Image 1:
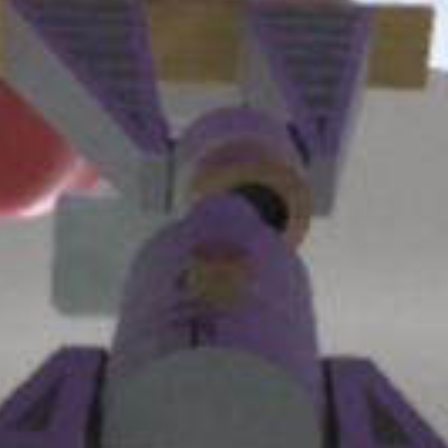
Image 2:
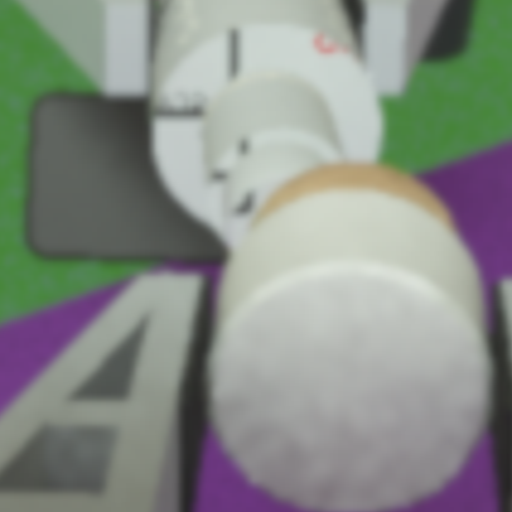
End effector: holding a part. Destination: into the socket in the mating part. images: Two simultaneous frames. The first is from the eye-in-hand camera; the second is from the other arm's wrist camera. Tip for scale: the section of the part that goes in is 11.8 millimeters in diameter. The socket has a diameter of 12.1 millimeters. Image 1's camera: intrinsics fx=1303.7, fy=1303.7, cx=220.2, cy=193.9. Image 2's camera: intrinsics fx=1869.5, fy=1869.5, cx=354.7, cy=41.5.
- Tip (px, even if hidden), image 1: (220, 228)
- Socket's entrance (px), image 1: (251, 217)
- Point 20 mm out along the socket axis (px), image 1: (269, 269)
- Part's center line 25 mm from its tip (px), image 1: (217, 297)
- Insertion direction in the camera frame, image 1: [-0.11, -0.36, 0.93]
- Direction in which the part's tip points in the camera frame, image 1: [0.01, -0.33, 0.94]
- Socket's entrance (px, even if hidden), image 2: (352, 259)
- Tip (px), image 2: (287, 230)
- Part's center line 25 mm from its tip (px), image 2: (268, 136)
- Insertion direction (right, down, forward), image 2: [-0.01, 0.33, -0.94]
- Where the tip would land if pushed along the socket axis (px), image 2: (282, 281)
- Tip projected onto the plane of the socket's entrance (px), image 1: (213, 202)
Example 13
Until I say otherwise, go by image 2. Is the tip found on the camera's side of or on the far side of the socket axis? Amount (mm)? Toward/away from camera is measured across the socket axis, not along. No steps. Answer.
3 mm to the far side
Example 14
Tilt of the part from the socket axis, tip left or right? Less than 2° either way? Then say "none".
Right
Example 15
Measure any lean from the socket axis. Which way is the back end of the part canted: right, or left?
It's canted left.
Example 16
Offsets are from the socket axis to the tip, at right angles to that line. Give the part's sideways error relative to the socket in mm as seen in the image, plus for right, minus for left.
-6 mm
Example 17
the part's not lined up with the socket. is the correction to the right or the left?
to the right
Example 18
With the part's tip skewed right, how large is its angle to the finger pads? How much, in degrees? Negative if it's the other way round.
0
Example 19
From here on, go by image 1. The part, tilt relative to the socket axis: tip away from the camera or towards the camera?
Away
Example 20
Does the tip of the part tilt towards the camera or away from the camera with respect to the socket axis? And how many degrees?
3° away
